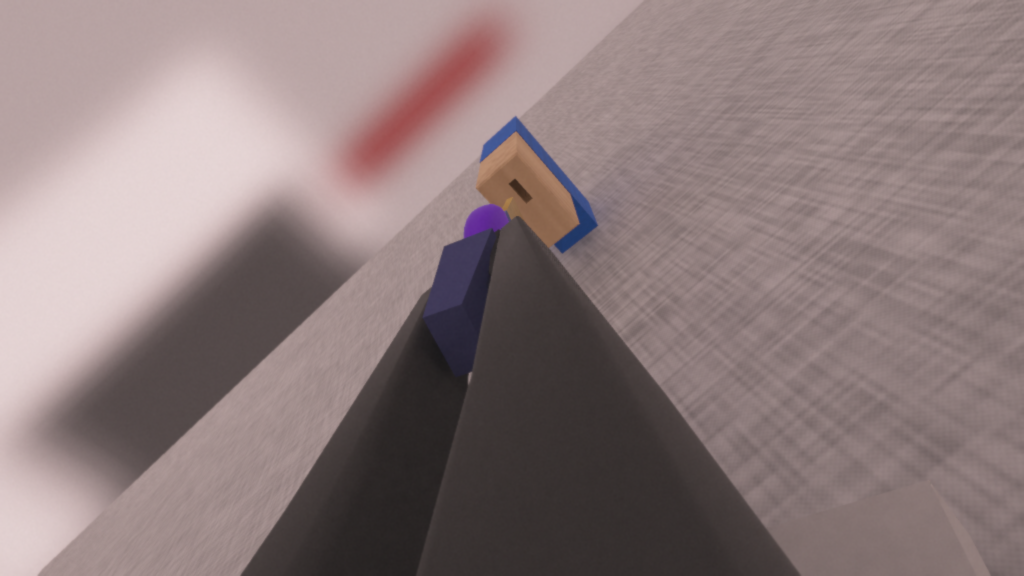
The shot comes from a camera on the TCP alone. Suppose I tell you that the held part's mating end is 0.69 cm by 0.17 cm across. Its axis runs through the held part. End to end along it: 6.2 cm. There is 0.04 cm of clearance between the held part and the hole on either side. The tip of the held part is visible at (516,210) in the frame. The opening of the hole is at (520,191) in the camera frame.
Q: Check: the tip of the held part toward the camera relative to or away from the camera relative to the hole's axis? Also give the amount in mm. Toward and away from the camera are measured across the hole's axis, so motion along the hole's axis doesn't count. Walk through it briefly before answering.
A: Tip at (516,210), hole at (520,191)
Gap along the axis ≈ 24.6 mm
Pushed straight in, it lands at (515,183)
Its miss has a component of 8.3 px toward the camera
Scale that way ≈ 3.47 px/mm
Offset = 8.3 / 3.47 = 2.4 mm
Final answer: Toward, 2.4 mm
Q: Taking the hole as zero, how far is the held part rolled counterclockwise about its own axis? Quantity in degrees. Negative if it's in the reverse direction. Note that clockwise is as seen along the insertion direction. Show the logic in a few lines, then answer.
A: Across its tip, its midline runs from (510,197) to (521,223)
Matched to the hole, that would run from (506,199) to (525,221)
So it's rolled about 17° clockwise
Final answer: -17
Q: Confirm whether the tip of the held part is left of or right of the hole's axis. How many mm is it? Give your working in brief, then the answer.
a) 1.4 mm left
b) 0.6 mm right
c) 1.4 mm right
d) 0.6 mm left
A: Tip at (516,210), hole at (520,191)
Gap along the axis ≈ 24.6 mm
Pushed straight in, it lands at (515,183)
Its miss has a component of 4.9 px left
Scale that way ≈ 3.56 px/mm
Offset = 4.9 / 3.56 = 1.4 mm
Final answer: a
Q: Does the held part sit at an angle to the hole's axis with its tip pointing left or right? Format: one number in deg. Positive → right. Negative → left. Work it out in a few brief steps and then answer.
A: Tip at (516,210)
50 mm back along its center line: (474,304)
If it were straight, that would be at (518,305)
The difference has a component of 43.4 px left
At about 6.07 px/mm, that's 43.4 / 6.07 = 7.1 mm
Its tail end leans asin(7.1 / 50) = 8° that way, so its tip points right
Final answer: 8
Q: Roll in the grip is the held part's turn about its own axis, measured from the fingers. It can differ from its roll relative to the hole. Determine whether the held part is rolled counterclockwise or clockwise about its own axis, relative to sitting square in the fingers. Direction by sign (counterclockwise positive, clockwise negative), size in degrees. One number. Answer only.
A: -17
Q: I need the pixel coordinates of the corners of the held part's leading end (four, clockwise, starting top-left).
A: (507,198), (513,196), (524,221), (518,224)
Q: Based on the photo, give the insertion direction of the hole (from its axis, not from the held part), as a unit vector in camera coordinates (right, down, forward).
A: [0.00, -0.43, 0.90]
